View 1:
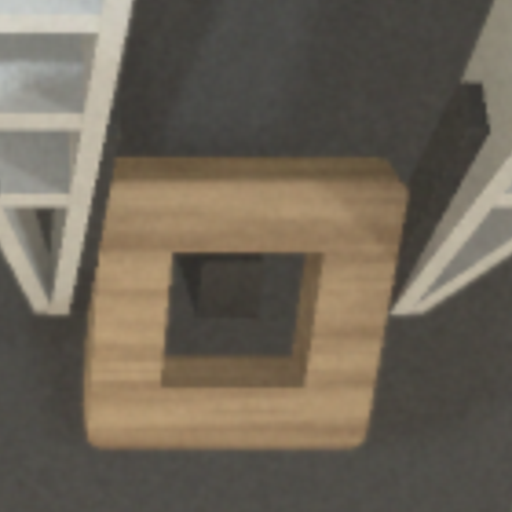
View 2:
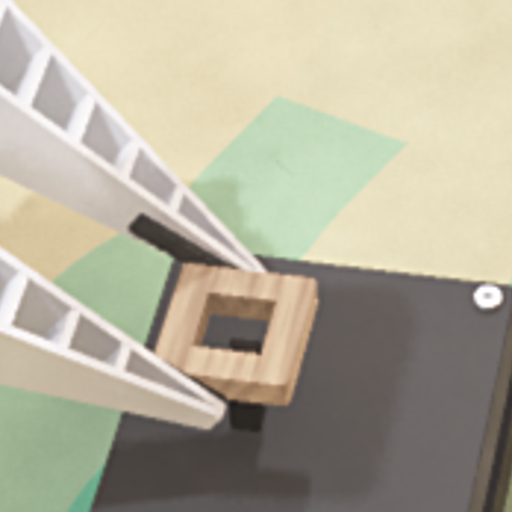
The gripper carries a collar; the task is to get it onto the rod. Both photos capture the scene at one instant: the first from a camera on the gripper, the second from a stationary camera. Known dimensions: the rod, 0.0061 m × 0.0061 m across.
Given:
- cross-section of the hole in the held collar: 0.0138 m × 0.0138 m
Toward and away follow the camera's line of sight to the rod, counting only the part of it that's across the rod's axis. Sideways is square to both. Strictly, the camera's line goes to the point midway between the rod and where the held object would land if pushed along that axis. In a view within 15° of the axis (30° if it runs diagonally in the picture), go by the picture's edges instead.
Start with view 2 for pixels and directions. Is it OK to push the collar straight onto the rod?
Yes. It's lined up and straight, so push it straight on.
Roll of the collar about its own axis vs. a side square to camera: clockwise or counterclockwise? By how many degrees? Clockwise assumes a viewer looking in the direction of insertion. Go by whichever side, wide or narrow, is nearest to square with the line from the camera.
Clockwise, 17.6°
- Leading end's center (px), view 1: (229, 293)
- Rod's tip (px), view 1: (230, 290)
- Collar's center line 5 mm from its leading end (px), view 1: (237, 315)
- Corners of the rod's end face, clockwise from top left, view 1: (202, 262), (264, 262), (257, 318), (196, 318)
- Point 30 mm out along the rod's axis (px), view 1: (289, 443)
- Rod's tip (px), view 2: (242, 351)
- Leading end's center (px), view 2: (236, 344)
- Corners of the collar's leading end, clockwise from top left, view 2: (186, 284), (318, 300), (288, 407), (151, 390)
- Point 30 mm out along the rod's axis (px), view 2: (232, 248)
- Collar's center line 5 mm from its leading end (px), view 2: (234, 327)
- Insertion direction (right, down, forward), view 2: [-0.01, 0.78, 0.63]
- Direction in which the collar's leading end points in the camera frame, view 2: [-0.01, 0.78, 0.63]
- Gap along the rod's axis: 2.5 mm
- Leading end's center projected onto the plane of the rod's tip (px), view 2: (237, 353)
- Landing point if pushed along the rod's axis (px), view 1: (225, 282)
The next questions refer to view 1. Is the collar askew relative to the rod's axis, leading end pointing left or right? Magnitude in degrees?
Right, 0.1°
